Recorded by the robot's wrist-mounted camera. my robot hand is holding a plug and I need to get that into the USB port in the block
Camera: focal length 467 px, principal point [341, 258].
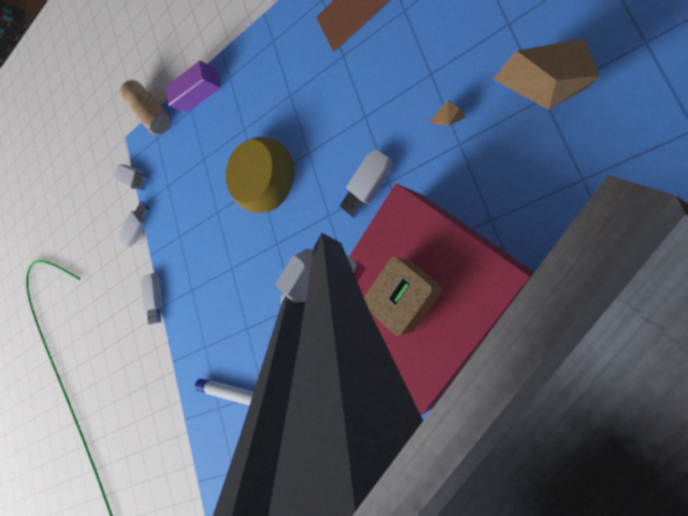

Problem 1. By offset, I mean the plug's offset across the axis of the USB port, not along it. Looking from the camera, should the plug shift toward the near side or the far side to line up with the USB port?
Far side
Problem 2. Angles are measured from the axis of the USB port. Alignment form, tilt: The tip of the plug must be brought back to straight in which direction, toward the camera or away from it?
The tip must be brought back 2° toward the camera.
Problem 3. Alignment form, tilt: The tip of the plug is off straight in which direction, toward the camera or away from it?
The tip is off straight by 2° away from the camera.
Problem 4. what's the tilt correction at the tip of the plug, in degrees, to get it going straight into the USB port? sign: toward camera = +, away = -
+2°
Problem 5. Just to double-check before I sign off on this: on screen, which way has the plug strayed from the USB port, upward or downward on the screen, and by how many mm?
Upward, 5.9 mm
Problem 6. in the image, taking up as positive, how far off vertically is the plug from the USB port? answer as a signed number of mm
+5.9 mm
